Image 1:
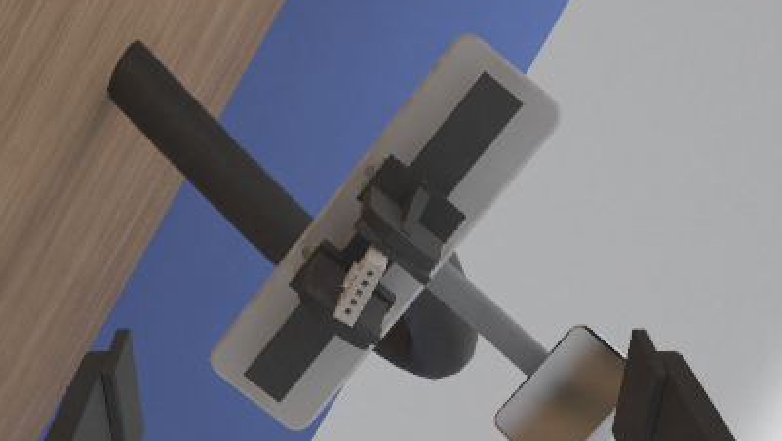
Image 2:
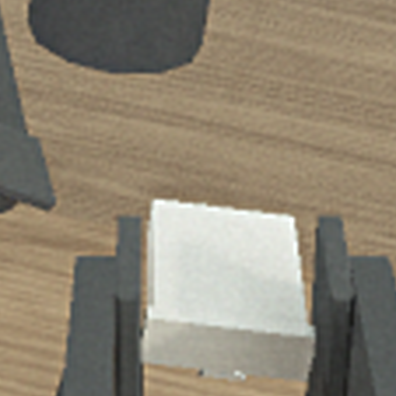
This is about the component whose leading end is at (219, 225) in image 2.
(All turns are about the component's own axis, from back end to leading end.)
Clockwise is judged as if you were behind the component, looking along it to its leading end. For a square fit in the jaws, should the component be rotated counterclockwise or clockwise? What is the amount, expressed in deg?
9 deg counterclockwise
